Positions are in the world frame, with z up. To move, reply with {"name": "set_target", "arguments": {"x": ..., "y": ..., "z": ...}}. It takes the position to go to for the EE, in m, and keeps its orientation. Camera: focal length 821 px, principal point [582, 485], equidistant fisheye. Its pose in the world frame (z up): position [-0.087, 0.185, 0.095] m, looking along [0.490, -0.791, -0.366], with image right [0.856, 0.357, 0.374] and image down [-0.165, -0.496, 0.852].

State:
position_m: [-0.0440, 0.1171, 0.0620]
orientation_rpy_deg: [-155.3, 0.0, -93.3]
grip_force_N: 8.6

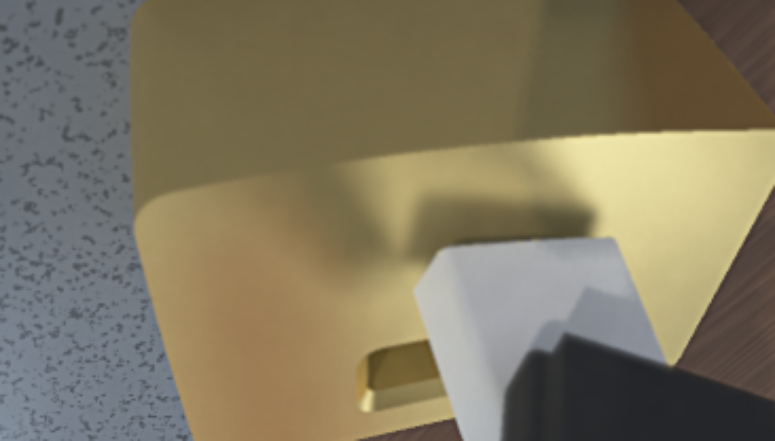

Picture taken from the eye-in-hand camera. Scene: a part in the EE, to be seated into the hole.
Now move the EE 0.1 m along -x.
{"name": "set_target", "arguments": {"x": -0.1440, "y": 0.1171, "z": 0.0620}}
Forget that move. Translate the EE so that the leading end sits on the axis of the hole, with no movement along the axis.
{"name": "set_target", "arguments": {"x": -0.0447, "y": 0.0959, "z": 0.0620}}
